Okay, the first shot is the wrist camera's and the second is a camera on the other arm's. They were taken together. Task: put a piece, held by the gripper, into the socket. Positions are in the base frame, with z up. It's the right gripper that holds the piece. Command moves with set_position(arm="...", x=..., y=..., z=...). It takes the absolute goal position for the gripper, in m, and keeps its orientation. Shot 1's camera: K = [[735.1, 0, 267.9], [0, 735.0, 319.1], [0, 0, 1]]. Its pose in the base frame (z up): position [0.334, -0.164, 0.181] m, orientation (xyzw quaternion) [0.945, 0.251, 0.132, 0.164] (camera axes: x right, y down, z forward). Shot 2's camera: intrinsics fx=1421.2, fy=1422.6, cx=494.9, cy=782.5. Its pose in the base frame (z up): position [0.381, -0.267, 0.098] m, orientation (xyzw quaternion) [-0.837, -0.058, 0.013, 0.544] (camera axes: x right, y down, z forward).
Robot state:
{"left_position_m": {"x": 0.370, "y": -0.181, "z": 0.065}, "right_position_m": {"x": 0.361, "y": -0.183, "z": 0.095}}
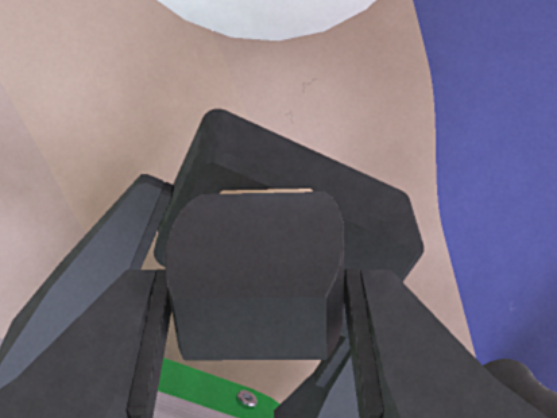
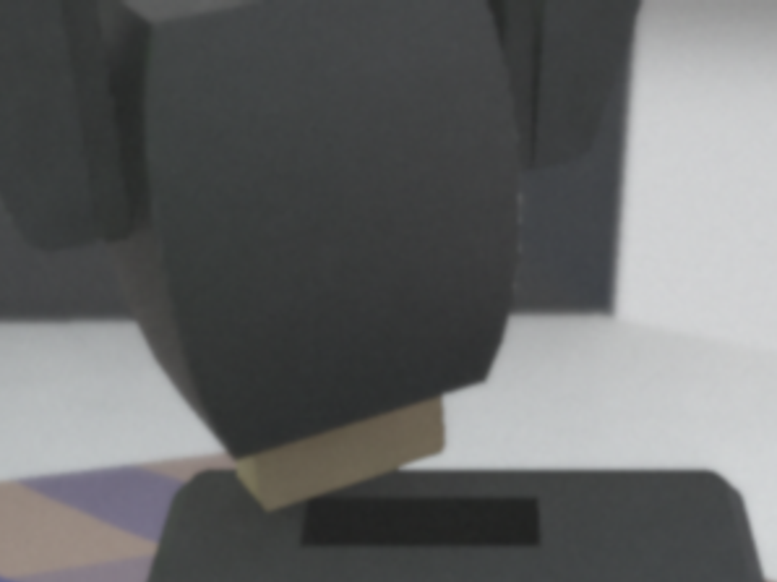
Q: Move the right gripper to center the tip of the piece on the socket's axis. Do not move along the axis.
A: set_position(arm="right", x=0.367, y=-0.187, z=0.094)
